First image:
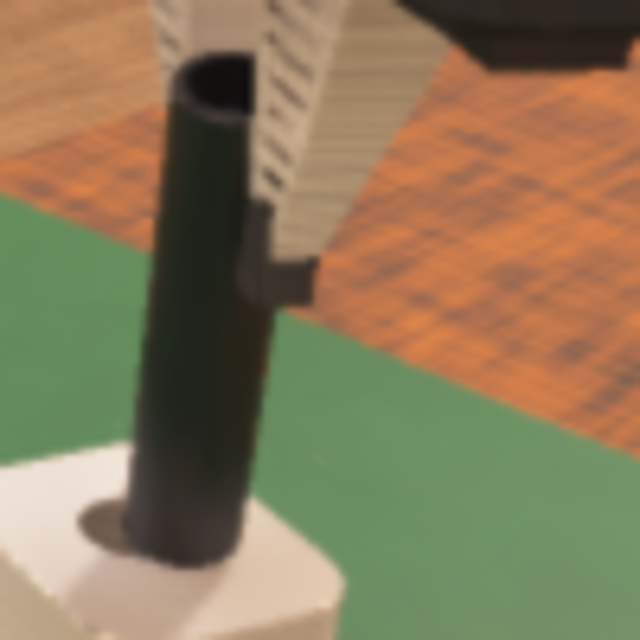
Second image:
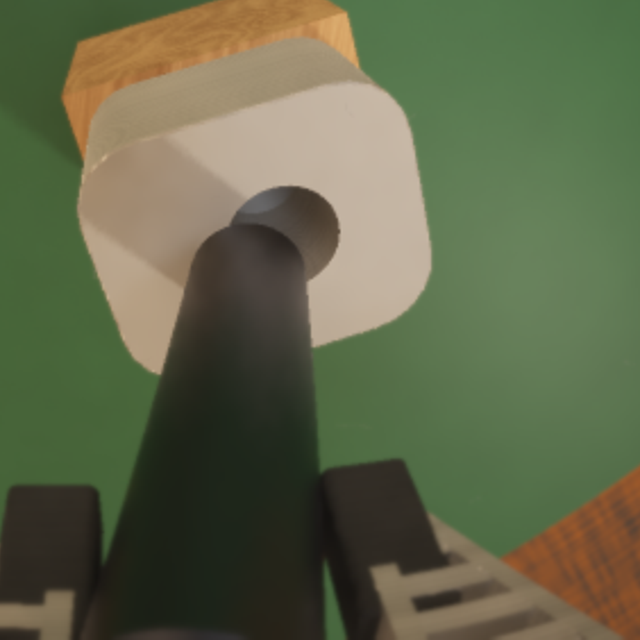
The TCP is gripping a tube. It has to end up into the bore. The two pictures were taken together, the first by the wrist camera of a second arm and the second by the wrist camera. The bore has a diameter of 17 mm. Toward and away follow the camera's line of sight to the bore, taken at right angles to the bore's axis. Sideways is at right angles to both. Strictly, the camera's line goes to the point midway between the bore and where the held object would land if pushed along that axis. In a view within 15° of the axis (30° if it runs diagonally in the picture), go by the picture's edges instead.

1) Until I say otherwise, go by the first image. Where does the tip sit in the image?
x=182, y=528

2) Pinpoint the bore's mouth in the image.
x=137, y=527

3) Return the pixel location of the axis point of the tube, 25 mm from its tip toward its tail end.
x=200, y=386

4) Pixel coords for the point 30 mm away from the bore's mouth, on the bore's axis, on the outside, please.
x=165, y=334

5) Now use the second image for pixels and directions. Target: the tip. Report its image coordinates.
x=248, y=277

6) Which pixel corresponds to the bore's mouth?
x=283, y=239

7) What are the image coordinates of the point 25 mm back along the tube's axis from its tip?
x=239, y=366

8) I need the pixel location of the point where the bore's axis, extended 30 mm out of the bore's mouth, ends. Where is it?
x=332, y=359

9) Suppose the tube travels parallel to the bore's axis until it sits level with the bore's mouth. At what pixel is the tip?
x=245, y=267

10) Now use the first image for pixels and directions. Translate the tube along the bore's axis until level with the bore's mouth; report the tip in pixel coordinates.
x=179, y=546

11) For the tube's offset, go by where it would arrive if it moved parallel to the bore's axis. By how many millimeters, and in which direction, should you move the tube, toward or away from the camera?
3.4 mm away from the camera

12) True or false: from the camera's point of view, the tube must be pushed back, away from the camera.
True

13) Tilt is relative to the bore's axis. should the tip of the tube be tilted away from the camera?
no

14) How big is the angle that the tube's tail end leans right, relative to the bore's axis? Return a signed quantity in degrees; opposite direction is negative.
-1
